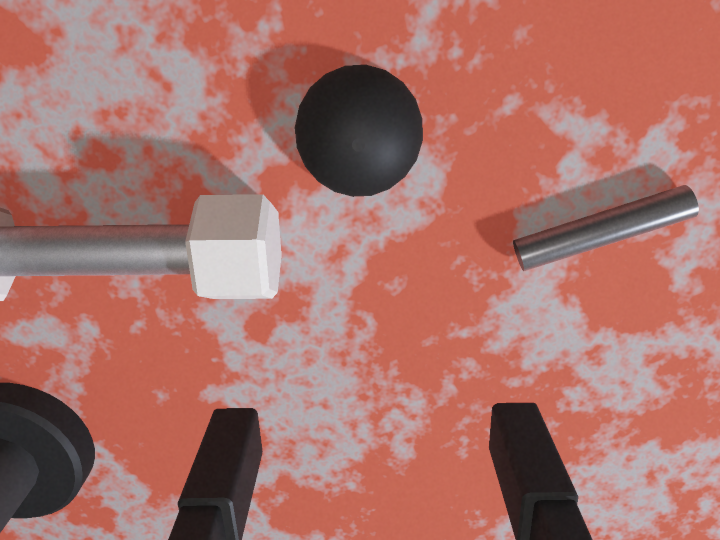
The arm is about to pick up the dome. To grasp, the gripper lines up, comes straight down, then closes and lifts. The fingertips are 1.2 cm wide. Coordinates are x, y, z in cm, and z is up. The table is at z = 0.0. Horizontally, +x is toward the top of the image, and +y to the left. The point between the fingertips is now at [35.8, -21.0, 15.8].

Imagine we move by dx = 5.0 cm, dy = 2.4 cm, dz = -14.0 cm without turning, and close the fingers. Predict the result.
A finger hits the dome on the way in.

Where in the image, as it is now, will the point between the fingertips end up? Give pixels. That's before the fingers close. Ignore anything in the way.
[316, 127]

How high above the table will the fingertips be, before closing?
1.8 cm

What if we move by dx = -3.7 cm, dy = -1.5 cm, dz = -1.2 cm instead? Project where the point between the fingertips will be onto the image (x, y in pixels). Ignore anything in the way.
[424, 500]

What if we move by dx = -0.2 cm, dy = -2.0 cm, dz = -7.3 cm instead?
[424, 302]

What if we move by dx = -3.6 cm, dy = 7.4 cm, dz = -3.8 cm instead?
[153, 437]

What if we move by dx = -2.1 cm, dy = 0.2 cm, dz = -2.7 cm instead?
[365, 424]
